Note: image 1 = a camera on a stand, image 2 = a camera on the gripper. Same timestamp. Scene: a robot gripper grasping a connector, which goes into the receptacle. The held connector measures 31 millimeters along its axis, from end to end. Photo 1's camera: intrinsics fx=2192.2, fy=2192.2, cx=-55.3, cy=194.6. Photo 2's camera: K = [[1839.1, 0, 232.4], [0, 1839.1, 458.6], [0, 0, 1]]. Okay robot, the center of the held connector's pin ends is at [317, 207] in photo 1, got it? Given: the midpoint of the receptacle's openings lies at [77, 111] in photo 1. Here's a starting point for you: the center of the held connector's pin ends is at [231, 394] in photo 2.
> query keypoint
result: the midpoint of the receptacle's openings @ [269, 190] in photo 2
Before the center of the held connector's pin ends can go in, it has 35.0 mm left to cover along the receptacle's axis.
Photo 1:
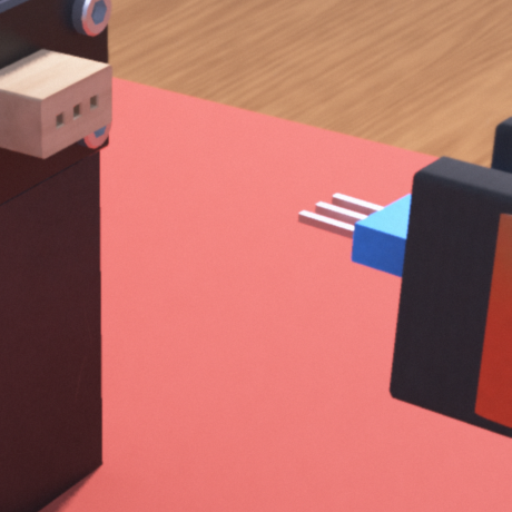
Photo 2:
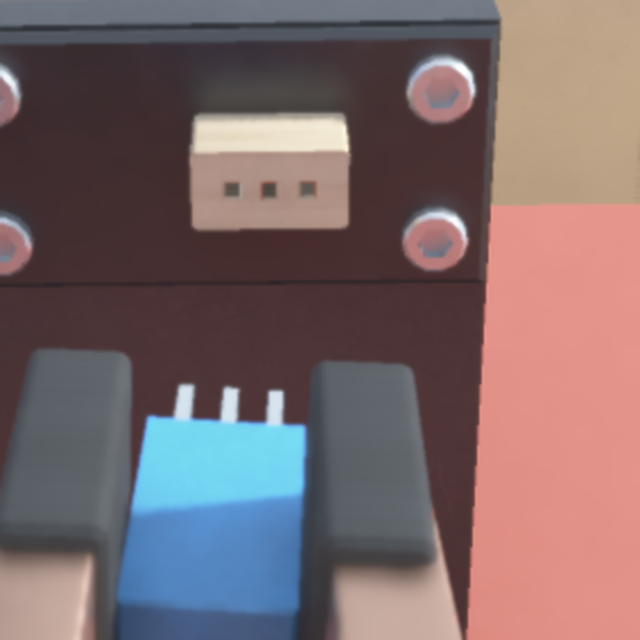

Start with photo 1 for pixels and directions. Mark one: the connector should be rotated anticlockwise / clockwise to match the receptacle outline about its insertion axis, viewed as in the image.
anticlockwise
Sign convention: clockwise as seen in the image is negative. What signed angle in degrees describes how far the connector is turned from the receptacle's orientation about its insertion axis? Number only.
-3
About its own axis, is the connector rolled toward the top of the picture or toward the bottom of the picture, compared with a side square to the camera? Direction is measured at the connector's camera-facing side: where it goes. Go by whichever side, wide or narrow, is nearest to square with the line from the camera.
down
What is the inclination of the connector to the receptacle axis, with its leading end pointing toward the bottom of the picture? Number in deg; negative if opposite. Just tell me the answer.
-2
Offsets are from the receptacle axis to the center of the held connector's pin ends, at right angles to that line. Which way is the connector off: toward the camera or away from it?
Toward the camera, 1 mm.
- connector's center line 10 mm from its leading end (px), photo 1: [396, 232]
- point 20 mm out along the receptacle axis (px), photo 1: [218, 146]
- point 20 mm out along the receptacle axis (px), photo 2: [270, 280]
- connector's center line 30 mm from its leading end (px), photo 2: [206, 627]
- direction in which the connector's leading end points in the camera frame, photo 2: [0.05, -0.53, 0.85]
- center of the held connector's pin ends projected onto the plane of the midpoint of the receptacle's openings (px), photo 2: [237, 219]
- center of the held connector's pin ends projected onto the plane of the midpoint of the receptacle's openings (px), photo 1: [63, 141]
